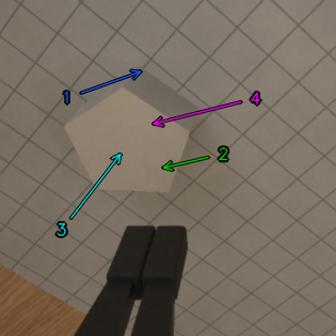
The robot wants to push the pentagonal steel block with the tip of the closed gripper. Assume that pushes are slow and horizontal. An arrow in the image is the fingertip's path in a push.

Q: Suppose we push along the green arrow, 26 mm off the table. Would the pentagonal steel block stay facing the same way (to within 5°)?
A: No.

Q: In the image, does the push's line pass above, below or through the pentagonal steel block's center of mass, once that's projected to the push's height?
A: Below it

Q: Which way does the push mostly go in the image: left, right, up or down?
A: left

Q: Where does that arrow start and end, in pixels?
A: From [208, 157] to [163, 167]
